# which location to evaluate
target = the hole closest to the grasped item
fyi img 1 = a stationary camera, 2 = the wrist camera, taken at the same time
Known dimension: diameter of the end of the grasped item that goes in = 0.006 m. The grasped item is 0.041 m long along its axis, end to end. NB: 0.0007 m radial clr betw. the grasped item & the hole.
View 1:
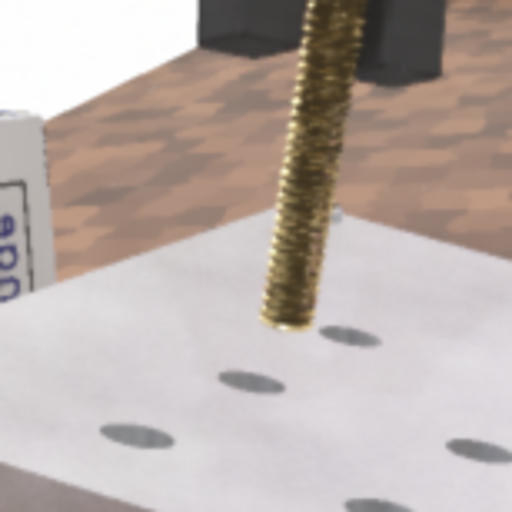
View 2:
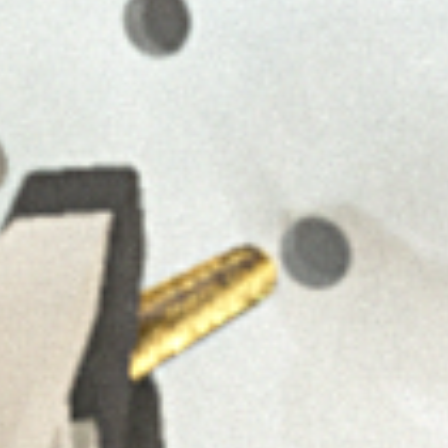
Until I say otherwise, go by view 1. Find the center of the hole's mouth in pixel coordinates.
[251, 382]
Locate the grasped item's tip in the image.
[286, 323]
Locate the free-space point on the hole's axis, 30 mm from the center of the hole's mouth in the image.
[303, 99]
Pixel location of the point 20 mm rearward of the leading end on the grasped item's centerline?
[316, 133]
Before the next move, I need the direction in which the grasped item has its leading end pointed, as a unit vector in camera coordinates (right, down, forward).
[-0.15, 0.87, 0.46]
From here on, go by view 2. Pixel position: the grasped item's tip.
[250, 273]
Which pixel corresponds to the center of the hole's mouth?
[314, 253]
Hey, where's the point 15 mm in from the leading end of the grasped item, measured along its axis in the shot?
[182, 310]
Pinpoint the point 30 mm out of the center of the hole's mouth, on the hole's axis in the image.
[199, 348]
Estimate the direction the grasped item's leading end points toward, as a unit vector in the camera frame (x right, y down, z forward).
[0.38, -0.14, 0.91]
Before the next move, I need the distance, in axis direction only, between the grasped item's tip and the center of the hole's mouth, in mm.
8
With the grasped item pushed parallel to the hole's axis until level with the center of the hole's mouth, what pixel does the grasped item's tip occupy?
[276, 252]
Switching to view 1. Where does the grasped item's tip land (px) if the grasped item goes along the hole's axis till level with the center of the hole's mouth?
[272, 395]
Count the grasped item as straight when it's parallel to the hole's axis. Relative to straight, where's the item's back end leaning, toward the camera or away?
It's leaning toward the camera.
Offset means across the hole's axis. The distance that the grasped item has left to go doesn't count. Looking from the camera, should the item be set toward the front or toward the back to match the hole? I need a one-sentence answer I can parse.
It should be set toward the back.
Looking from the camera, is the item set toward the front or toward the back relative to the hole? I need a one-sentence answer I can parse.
It is set toward the front.
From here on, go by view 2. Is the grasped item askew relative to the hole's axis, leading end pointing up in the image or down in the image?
Down
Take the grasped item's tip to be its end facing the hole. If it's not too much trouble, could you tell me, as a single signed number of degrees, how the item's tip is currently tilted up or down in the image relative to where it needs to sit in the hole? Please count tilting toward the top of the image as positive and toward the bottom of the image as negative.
-3°
